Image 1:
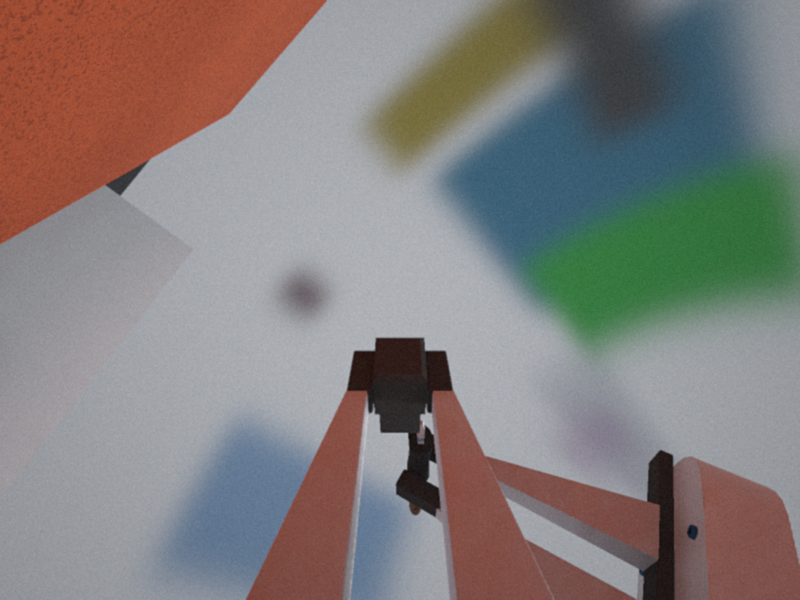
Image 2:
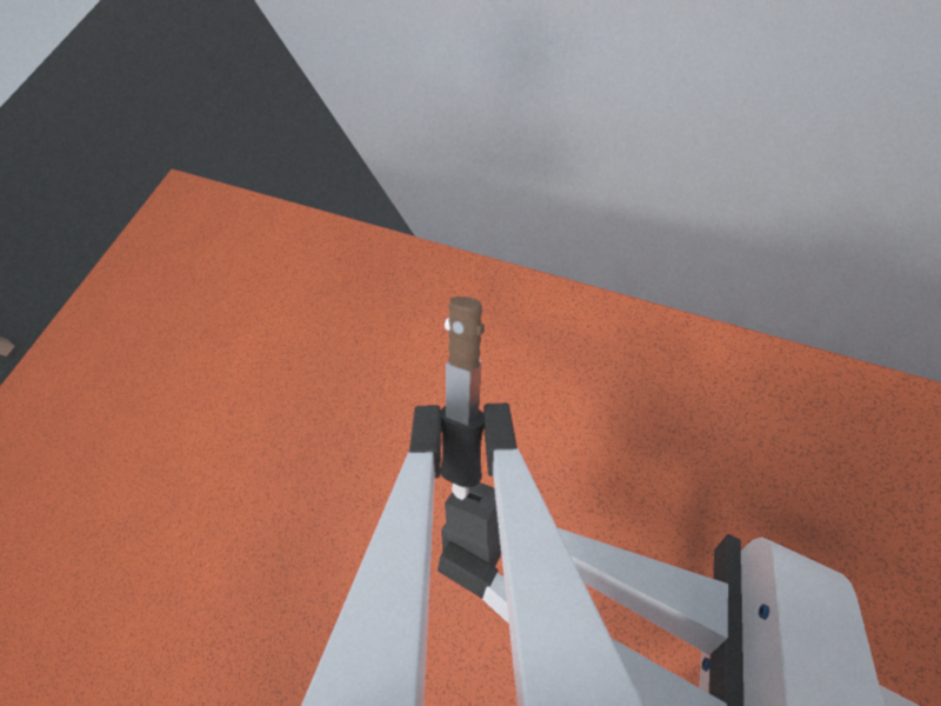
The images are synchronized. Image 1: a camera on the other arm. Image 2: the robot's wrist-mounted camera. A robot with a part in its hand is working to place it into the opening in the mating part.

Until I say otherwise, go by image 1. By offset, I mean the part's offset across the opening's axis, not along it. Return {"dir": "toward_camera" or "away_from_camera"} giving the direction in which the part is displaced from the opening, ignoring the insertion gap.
{"dir": "away_from_camera"}

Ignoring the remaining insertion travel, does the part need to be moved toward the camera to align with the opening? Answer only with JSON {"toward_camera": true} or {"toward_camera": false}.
{"toward_camera": true}

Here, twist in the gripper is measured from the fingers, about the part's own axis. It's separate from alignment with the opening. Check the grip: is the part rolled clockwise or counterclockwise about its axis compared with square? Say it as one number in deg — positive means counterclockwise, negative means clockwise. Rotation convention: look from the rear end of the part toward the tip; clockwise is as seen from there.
-31

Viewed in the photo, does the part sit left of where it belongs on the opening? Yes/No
No

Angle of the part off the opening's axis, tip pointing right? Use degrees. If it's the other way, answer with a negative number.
0

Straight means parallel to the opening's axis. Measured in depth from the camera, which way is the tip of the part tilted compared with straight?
Away from the camera

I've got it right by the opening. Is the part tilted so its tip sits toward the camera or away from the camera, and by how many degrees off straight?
Tip away from the camera, 3°
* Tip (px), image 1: [421, 422]
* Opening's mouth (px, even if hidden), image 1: [399, 413]
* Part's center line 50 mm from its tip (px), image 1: [417, 481]
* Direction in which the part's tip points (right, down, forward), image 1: [0.01, -0.80, -0.60]
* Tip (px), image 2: [460, 497]
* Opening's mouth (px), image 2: [474, 496]
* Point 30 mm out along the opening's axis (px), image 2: [473, 437]
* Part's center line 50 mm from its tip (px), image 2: [463, 384]
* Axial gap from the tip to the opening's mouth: 9 mm
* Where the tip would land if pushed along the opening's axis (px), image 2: [461, 513]
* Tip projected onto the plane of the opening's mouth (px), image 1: [422, 411]
